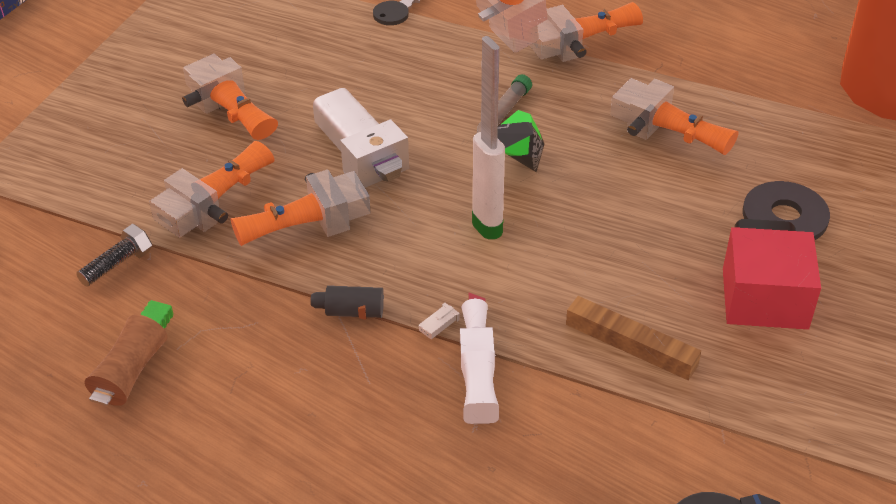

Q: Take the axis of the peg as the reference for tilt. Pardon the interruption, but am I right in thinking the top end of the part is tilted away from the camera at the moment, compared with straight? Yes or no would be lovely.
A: No

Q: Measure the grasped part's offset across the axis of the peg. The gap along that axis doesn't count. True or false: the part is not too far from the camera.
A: False

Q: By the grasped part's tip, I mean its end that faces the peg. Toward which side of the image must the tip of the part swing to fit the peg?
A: Left

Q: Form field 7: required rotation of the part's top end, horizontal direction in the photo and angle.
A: Right, 6°

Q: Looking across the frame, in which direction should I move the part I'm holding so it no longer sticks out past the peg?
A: To the left.

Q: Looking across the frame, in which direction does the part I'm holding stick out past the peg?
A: To the right.
